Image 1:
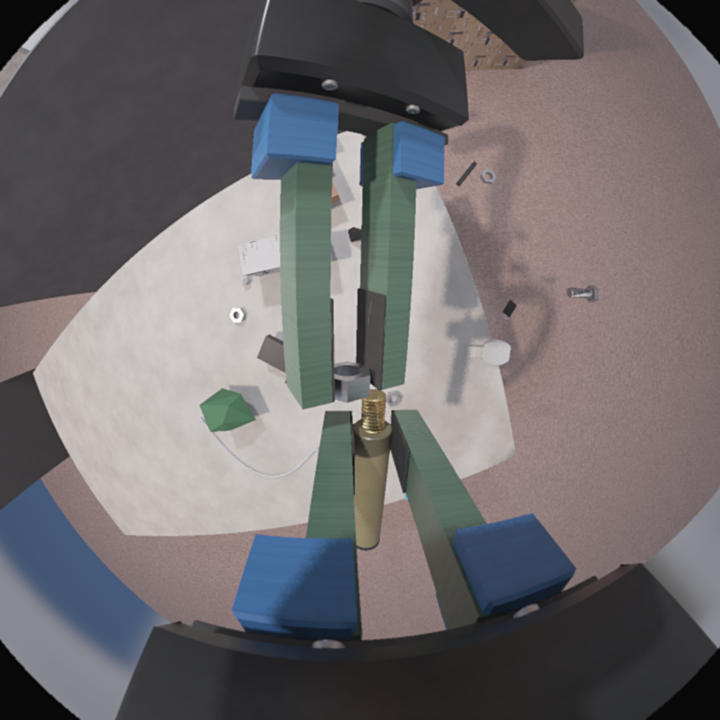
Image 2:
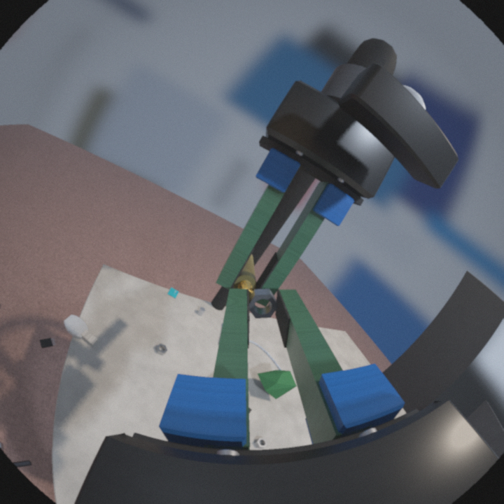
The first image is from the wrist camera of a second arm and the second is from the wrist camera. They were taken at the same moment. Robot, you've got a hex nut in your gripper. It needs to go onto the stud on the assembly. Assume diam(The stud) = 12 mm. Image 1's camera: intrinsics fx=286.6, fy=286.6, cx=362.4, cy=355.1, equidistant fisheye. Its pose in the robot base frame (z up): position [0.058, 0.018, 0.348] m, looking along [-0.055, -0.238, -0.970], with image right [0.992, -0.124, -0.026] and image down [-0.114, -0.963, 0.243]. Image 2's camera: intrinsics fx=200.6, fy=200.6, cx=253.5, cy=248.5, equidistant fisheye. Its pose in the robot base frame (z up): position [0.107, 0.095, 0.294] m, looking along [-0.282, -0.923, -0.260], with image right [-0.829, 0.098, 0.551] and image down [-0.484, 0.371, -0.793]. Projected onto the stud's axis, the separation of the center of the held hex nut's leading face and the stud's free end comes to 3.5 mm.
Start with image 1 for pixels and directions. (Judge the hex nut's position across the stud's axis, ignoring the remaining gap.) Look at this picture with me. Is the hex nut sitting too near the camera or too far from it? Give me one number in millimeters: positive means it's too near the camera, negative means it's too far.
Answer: +4 mm
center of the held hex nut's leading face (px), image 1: (347, 391)
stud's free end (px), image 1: (374, 394)
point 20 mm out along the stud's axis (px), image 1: (376, 354)
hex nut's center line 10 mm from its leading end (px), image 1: (347, 370)
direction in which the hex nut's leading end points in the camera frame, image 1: [-0.02, 0.94, 0.35]
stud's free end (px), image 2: (244, 295)
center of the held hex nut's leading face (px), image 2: (261, 300)
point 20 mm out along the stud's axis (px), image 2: (244, 307)
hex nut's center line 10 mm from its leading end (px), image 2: (262, 306)
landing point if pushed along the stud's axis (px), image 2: (261, 298)
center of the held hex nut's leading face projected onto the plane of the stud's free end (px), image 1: (347, 398)
